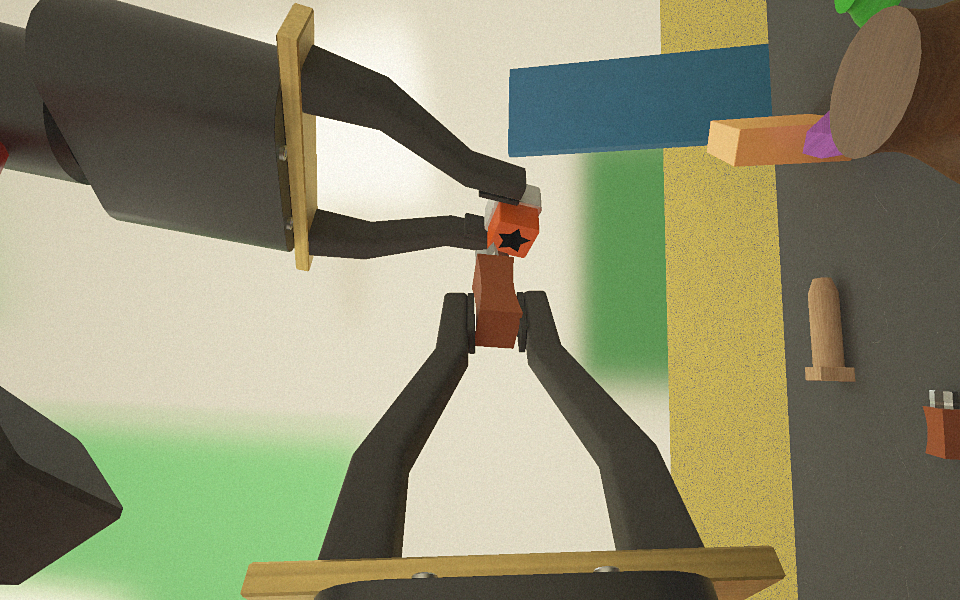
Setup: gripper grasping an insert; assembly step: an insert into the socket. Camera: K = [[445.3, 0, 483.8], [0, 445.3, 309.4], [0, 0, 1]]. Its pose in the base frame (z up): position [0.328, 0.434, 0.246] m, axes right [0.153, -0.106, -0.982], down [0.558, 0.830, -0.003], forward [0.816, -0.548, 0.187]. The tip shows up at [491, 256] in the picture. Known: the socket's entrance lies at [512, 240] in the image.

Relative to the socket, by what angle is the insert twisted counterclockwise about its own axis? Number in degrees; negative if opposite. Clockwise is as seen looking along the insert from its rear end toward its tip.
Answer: 8
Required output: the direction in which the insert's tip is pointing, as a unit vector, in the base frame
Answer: [0.24, -0.95, 0.18]
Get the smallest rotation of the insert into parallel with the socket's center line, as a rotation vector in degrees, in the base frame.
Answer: [6, -1, -14]
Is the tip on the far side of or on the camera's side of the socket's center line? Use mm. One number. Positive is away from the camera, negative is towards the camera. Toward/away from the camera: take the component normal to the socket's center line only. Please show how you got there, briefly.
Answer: Tip at [491, 256], socket at [512, 240]
Gap along the axis ≈ 9.8 mm
Pushed straight in, it lands at [491, 237]
Its miss has a component of 3.1 px towards the camera
Scale that way ≈ 1.72 px/mm
Offset = 3.1 / 1.72 = 1.8 mm
Answer: -1.8
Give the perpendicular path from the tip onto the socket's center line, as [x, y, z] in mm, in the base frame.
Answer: [2.8, -0.7, -8.4]
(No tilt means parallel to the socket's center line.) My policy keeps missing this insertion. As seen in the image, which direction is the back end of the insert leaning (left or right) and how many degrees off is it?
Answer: Right, 4 degrees
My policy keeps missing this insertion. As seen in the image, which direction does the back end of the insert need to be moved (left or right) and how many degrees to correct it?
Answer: Left, 4 degrees
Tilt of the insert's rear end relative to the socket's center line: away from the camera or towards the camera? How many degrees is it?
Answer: towards, 15°
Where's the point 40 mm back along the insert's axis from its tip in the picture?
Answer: [496, 326]
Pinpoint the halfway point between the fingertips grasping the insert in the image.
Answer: [495, 304]
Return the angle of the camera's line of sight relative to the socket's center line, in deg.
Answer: 47°
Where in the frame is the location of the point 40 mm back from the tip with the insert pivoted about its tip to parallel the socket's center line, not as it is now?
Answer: [489, 345]
